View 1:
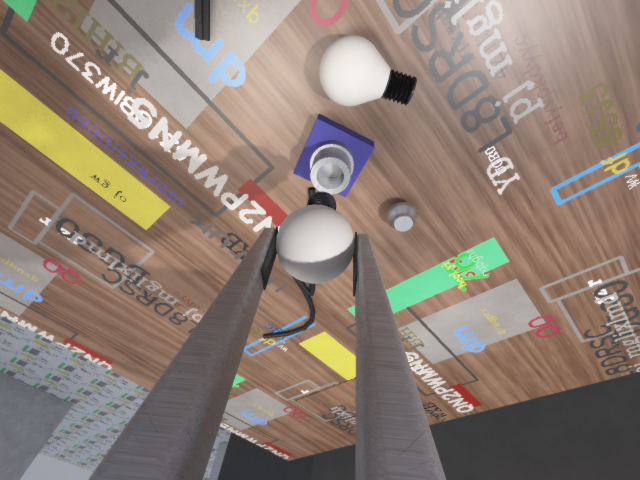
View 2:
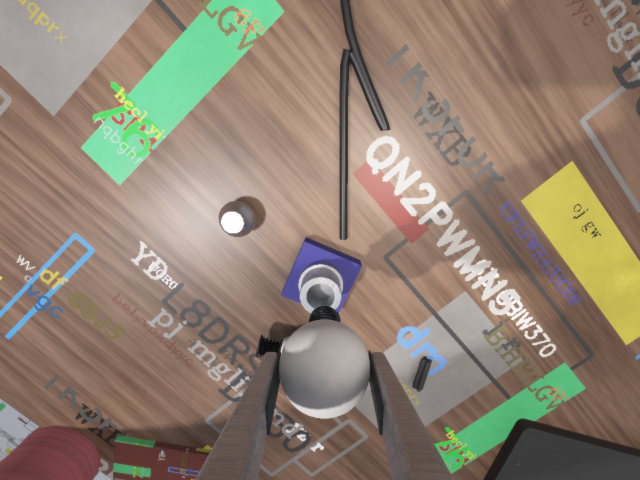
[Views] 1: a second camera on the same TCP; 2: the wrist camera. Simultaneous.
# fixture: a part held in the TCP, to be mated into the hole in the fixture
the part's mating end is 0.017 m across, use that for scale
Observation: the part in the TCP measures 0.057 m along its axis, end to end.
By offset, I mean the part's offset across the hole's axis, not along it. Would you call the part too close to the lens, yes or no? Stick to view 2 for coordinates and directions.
Yes
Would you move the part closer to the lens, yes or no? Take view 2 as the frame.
No
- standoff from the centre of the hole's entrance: 32.4 mm
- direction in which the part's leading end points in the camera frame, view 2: [0.00, -0.25, 0.97]
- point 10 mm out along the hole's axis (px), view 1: (329, 183)
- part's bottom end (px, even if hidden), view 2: (324, 319)
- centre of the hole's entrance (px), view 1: (330, 176)
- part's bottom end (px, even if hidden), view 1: (322, 203)
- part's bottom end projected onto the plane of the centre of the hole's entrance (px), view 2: (324, 293)
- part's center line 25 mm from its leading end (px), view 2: (324, 346)
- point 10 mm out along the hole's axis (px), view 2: (320, 303)
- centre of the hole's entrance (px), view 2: (320, 296)
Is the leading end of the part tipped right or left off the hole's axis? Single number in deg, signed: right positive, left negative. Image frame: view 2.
0
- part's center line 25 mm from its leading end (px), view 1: (318, 227)
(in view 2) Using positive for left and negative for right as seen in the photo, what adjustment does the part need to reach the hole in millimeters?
+2.6 mm
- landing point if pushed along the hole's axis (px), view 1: (326, 179)
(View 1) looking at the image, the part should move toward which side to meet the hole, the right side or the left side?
the right side
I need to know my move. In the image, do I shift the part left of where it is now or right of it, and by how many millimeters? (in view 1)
Right of it, 2.4 mm
